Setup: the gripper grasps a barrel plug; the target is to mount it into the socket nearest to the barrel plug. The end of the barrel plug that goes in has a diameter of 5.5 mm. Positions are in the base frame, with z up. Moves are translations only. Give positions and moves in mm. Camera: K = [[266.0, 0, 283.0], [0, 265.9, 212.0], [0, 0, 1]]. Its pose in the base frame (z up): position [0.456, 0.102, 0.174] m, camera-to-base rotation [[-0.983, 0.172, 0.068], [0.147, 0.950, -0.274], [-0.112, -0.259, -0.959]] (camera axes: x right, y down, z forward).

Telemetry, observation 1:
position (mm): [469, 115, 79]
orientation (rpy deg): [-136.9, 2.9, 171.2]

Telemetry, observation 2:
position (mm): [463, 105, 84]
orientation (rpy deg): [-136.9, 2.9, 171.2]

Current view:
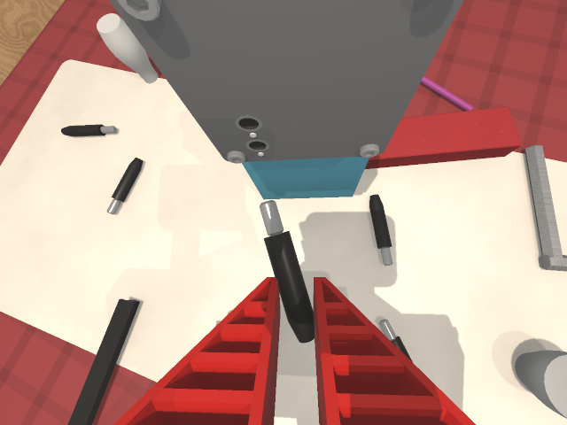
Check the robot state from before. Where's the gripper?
[463, 105, 84]
